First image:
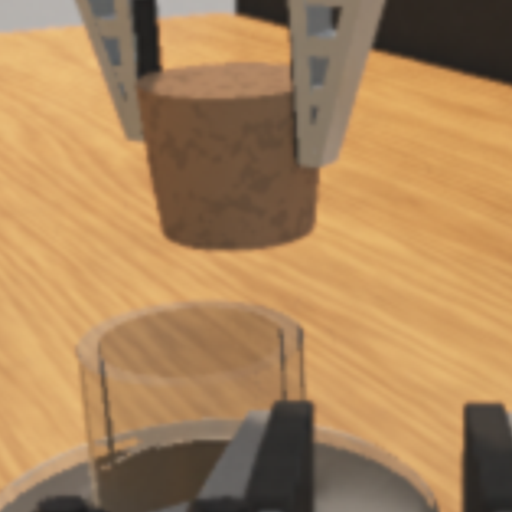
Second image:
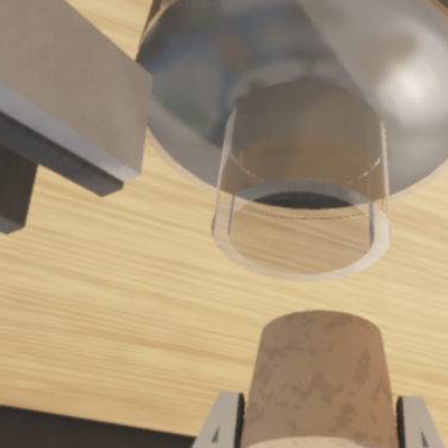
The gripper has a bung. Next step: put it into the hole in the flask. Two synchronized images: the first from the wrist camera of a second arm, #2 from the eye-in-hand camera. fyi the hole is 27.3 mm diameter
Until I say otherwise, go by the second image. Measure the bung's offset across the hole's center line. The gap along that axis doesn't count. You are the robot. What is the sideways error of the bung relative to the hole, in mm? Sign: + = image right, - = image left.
+4.5 mm
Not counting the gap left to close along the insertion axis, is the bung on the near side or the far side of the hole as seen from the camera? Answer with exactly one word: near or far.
far
